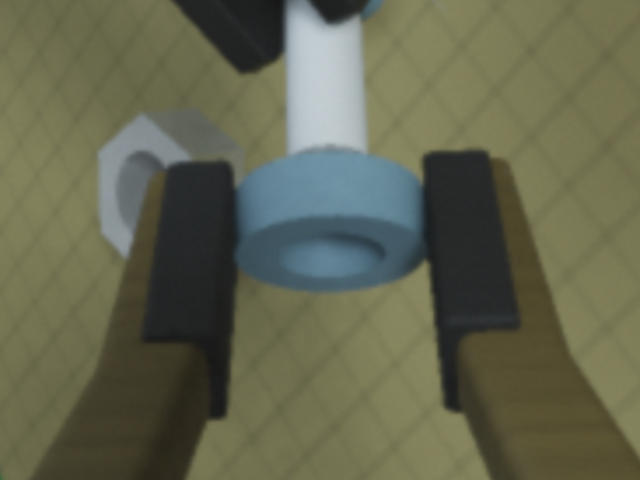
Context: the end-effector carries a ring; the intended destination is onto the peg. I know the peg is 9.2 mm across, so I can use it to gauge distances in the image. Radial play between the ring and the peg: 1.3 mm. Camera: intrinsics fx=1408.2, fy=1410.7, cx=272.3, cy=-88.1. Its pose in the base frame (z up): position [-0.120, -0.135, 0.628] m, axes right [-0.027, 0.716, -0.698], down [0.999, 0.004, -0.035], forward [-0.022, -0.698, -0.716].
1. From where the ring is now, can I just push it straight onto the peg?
Yes. It's lined up and straight, so guide it straight on.
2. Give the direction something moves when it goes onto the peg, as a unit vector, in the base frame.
[-0.82, -0.43, -0.39]
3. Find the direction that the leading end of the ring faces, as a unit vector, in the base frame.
[-0.82, -0.43, -0.39]
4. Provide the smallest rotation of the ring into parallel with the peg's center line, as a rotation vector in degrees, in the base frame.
[0, 0, 0]
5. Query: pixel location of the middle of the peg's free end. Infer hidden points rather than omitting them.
[328, 163]
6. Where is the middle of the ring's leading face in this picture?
[329, 193]
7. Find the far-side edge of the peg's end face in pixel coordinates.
[328, 181]
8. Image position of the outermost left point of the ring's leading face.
[235, 196]
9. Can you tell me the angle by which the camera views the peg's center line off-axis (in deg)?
64 degrees
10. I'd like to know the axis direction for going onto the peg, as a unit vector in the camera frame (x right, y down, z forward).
[-0.01, -0.80, 0.60]
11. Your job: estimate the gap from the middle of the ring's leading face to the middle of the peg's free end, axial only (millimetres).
3.7 mm
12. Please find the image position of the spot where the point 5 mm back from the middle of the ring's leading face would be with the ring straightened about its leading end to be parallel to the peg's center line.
[330, 235]
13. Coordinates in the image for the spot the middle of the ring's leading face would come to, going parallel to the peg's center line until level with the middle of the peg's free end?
[328, 163]
